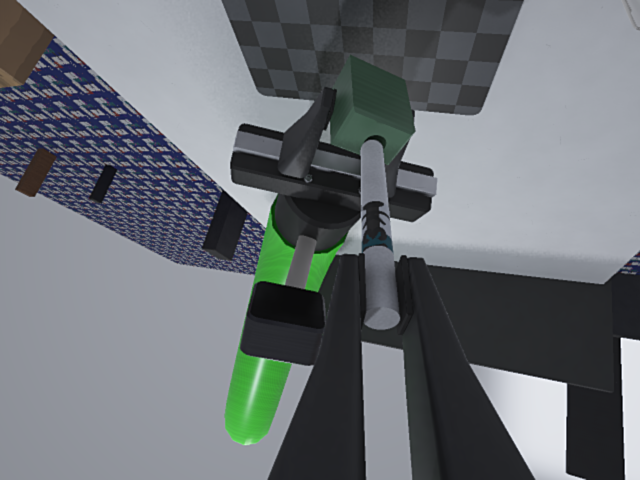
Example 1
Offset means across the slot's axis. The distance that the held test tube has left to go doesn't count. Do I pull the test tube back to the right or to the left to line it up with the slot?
right
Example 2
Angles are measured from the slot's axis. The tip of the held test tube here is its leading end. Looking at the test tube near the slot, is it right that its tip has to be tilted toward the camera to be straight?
Yes
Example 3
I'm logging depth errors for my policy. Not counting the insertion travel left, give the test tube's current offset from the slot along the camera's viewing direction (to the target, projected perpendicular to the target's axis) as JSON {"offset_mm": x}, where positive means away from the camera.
{"offset_mm": -5}
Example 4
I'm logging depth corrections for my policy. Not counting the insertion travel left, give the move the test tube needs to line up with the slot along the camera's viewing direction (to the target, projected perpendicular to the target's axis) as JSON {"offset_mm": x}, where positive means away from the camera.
{"offset_mm": 5}
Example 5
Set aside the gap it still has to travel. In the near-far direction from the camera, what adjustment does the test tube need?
Move it farther from the camera.
